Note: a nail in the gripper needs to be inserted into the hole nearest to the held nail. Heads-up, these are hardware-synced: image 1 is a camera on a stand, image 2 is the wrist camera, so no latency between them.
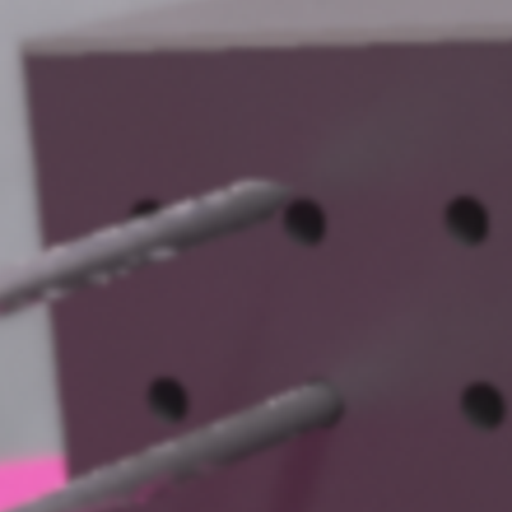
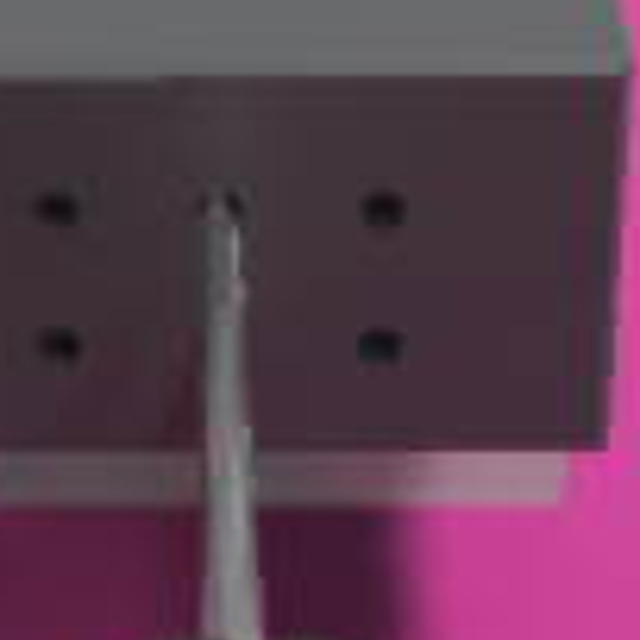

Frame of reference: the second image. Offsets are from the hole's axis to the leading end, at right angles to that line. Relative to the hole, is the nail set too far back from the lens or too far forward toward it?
Too far forward toward the lens, 2 mm.
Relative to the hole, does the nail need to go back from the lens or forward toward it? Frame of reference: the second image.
Back from the lens, 2 mm.
